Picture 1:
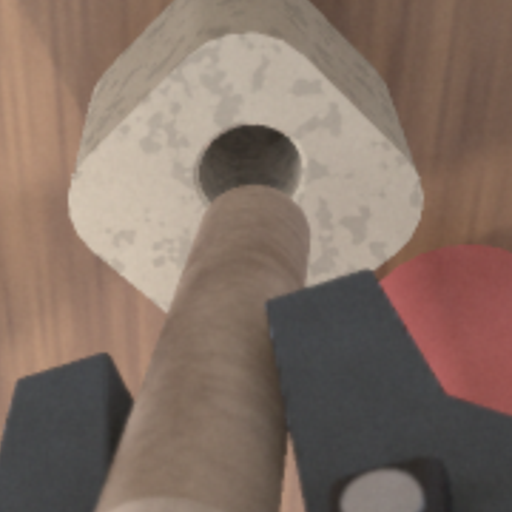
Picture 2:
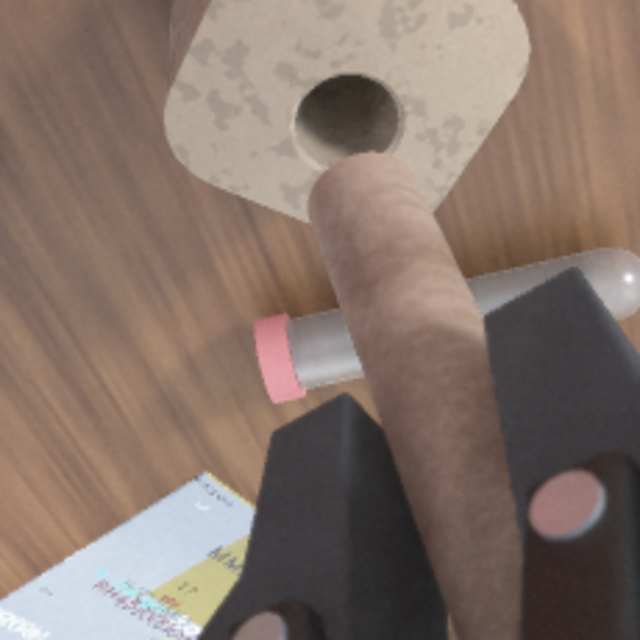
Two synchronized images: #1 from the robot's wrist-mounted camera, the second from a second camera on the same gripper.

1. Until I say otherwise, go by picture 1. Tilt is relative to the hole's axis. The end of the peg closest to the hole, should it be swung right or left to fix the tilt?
It should be swung left.
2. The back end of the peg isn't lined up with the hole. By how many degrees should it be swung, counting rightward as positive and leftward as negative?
+6.3°
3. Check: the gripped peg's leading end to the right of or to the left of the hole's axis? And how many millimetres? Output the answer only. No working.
0.0 mm
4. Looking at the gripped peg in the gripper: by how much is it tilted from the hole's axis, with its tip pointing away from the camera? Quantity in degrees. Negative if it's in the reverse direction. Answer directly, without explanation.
7.6
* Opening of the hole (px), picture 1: (250, 174)
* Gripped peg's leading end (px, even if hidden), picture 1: (254, 234)
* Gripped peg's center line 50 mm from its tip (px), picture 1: (194, 490)
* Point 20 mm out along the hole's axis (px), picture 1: (255, 256)
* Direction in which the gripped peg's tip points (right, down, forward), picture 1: [0.24, -0.47, 0.85]
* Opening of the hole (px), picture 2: (347, 126)
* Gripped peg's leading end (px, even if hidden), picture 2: (359, 193)
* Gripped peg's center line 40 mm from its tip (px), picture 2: (477, 477)
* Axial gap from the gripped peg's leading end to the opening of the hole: 15.0 mm
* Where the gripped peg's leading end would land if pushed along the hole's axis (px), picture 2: (347, 125)
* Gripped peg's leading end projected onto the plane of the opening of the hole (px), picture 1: (250, 175)
